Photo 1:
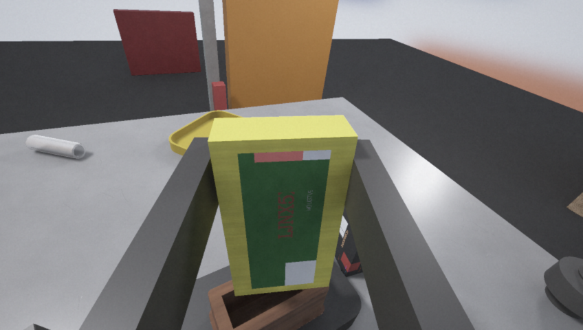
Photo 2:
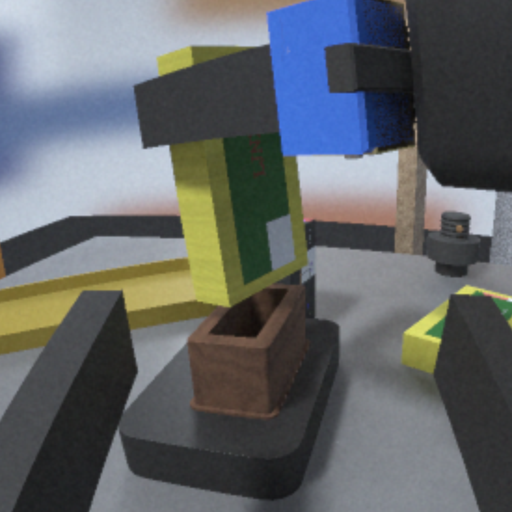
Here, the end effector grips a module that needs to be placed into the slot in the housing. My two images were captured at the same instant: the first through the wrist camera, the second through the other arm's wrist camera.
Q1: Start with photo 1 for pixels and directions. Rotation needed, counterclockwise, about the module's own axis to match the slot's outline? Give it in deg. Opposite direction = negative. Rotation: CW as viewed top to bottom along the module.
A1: 23
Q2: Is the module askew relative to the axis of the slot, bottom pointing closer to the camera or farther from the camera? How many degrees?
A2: Closer, 4°
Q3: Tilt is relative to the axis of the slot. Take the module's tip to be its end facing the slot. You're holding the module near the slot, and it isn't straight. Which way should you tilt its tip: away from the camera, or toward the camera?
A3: away
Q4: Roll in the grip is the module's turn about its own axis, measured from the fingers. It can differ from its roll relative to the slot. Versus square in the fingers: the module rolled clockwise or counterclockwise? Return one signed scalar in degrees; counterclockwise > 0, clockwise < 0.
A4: 6
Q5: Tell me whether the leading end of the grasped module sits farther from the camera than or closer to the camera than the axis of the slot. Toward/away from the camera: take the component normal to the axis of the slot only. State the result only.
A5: Farther
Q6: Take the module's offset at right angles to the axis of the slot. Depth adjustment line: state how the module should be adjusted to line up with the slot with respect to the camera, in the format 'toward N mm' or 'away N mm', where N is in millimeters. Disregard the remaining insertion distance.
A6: toward 3.7 mm
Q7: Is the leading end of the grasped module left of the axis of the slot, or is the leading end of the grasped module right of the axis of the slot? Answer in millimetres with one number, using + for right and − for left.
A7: 5.3
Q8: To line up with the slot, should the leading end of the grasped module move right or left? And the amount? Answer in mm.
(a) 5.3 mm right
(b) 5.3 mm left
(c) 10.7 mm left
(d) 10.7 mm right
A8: b
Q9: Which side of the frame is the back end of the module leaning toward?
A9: Left
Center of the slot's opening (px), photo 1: (270,289)
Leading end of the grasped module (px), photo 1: (281,275)
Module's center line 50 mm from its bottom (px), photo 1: (282,210)
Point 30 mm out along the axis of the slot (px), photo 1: (273,260)
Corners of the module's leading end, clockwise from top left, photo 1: (236,265), (321,258), (328,286), (235,296)
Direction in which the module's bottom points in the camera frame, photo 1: [-0.03, 0.82, 0.57]
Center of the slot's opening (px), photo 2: (252,309)
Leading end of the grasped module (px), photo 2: (255,281)
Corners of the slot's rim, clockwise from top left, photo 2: (249,286), (289,289), (256,338), (207,334)
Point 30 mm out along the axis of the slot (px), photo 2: (248,236)
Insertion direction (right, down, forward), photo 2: [0.01, 0.90, 0.44]
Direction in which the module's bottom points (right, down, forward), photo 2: [0.10, 0.89, 0.44]
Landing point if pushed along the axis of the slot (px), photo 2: (256,303)
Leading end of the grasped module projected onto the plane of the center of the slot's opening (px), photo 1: (280,284)
